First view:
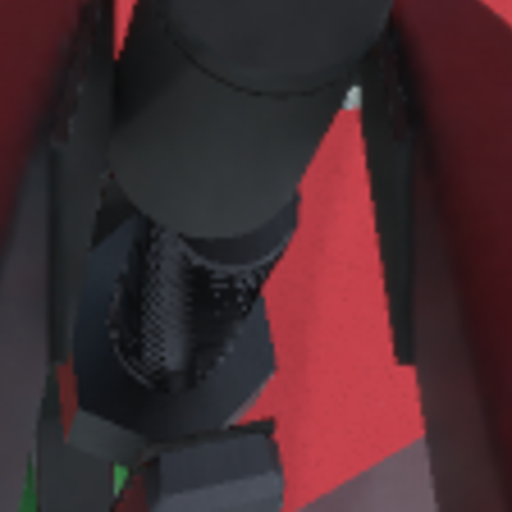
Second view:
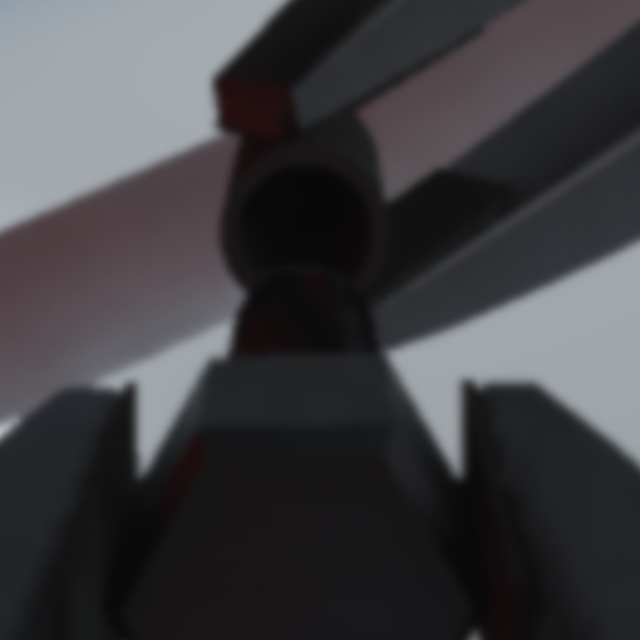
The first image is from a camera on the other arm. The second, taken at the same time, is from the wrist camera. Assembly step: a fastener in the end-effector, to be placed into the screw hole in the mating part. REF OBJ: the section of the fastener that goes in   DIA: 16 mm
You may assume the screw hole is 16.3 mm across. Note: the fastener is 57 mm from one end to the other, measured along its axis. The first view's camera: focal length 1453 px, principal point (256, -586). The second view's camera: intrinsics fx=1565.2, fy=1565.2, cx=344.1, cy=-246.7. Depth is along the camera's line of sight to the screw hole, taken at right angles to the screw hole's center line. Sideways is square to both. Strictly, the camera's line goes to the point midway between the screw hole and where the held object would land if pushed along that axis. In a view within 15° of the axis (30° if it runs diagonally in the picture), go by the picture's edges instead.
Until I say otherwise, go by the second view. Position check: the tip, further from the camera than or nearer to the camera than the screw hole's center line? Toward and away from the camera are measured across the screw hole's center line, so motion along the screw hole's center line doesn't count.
Further
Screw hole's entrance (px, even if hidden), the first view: (207, 124)
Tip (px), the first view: (230, 191)
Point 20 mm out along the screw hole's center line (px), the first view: (174, 205)
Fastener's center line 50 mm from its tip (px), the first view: (158, 345)
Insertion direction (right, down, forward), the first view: [0.20, -0.74, -0.64]
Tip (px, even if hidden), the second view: (303, 336)
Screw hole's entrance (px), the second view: (304, 232)
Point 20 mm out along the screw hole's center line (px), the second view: (303, 284)
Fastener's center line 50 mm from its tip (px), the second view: (297, 565)
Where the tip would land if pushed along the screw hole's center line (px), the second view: (304, 281)
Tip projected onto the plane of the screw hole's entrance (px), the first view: (265, 115)
